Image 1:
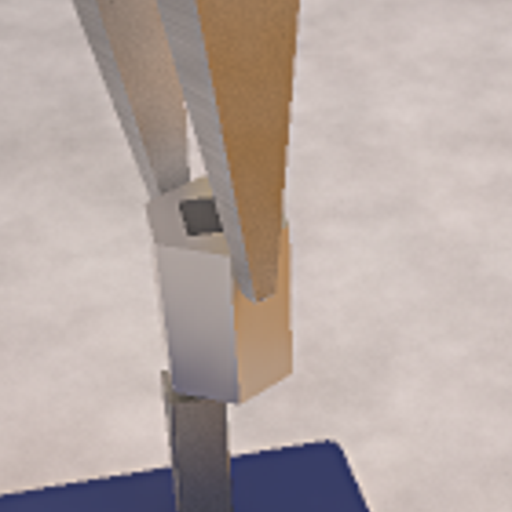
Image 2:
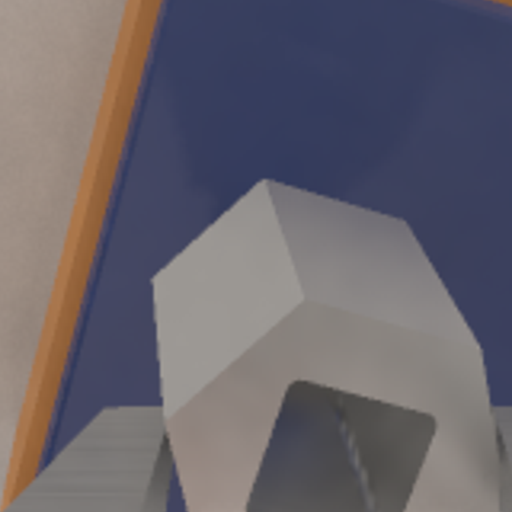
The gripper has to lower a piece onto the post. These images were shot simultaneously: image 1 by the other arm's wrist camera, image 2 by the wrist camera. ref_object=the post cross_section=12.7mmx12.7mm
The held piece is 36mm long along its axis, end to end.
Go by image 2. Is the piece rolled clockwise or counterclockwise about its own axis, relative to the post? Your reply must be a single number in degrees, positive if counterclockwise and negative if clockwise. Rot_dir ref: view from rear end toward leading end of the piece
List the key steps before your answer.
Across its leading end, its midline runs from (161, 280) to (421, 352)
Matched to the post, that would run from (160, 283) to (422, 349)
So it's rolled about 1° clockwise
Answer: -1
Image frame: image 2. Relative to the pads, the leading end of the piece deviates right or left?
Left
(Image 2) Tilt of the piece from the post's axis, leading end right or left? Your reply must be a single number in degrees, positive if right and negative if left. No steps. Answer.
-1
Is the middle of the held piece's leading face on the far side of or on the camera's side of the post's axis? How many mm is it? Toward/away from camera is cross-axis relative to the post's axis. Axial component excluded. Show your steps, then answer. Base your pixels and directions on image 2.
Image 2: leading end at (293, 317), post at (282, 382)
Image 1: leading end at (227, 362), post at (192, 383)
Let g be the gap along the axis, d the offset away from image 2's camera, and s the offset to the right in image 2
s ≈ 2.7 mm
In image 2 it looks -6.4 mm out along the axis: 0.36 g + 0.93 d - 0.02 s = -6.4
In image 1 it looks 3.9 mm out along the axis: 0.8 g - 0.36 d - 0.48 s = 3.9
Solving: g = 2.9 mm, d = -8.0 mm
Answer: 8.0 mm to the camera's side
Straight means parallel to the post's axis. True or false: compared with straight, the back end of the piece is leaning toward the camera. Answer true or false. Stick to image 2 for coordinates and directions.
false
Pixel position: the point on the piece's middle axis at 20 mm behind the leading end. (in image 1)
(221, 285)
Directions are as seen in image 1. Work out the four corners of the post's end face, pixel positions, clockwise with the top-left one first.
(159, 371), (215, 362), (226, 395), (169, 405)
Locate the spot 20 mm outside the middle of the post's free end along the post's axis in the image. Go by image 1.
(185, 305)
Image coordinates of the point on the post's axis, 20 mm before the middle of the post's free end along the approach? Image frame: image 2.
(298, 457)
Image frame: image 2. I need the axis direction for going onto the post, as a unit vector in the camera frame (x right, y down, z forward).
[-0.11, -0.37, 0.92]
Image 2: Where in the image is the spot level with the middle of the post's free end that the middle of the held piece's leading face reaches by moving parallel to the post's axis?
(291, 308)
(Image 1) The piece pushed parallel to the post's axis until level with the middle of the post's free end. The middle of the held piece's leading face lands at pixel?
(227, 373)
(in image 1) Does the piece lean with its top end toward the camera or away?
toward
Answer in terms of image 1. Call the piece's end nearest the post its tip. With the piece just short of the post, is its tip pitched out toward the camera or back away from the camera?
Back away from the camera
